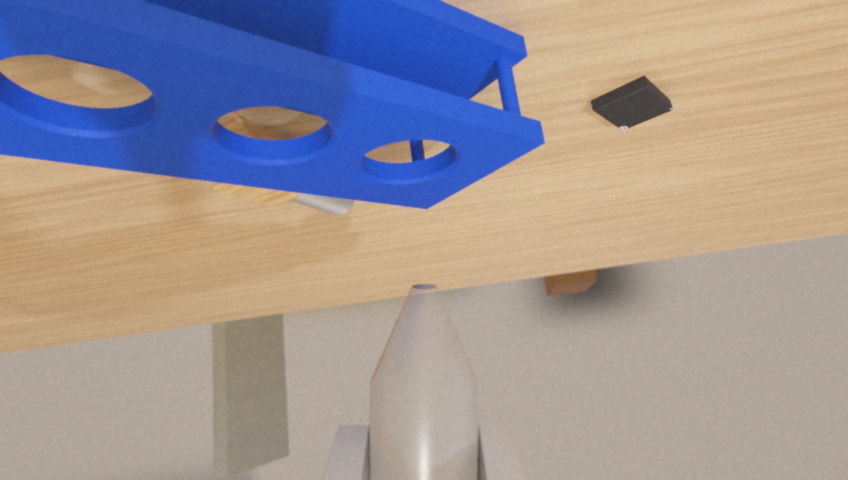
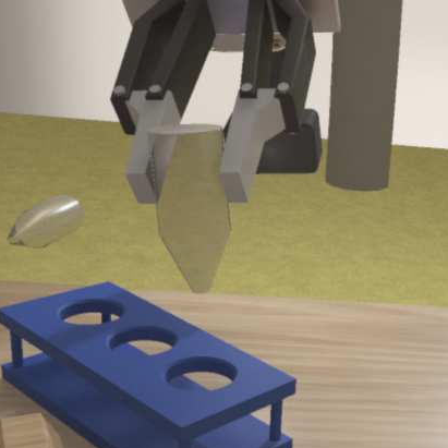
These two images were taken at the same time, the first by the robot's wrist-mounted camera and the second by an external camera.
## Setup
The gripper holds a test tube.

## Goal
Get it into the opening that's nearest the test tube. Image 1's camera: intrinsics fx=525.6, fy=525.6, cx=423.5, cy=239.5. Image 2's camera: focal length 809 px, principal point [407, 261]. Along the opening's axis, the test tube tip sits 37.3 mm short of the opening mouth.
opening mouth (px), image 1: [409, 164]
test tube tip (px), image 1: [424, 286]
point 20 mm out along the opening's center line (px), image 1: [416, 227]
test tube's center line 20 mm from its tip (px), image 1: [424, 359]
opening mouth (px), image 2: [200, 373]
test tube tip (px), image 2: [201, 290]
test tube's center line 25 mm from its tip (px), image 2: [195, 231]
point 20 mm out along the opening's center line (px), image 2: [200, 329]
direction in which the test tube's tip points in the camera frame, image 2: [0.02, 0.96, 0.29]
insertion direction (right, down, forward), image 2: [-0.10, 0.94, 0.33]
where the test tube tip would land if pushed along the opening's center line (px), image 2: [200, 372]
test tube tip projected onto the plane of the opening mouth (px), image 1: [408, 163]
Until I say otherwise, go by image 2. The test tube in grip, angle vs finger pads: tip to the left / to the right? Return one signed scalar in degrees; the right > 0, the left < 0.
0.0
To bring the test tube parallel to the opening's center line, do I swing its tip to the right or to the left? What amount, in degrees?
6.0° left
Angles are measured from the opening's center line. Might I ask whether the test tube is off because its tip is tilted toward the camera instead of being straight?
Yes
